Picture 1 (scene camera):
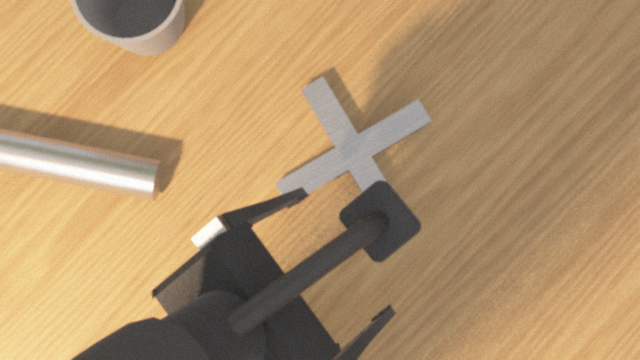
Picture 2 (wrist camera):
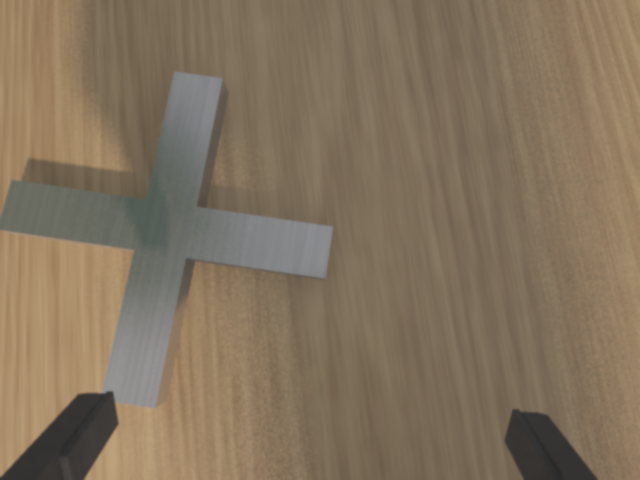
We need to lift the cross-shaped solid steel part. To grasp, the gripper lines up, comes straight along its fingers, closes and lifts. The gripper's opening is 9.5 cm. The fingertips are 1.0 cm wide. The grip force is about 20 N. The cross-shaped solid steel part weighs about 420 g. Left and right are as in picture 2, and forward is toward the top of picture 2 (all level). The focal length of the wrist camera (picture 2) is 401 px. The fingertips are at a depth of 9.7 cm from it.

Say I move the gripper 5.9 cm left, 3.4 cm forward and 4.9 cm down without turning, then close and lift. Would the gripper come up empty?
No

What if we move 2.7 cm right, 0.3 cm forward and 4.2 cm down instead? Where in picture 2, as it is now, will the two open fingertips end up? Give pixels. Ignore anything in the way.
[255, 368] and [527, 380]

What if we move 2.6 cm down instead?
[158, 386] and [467, 399]
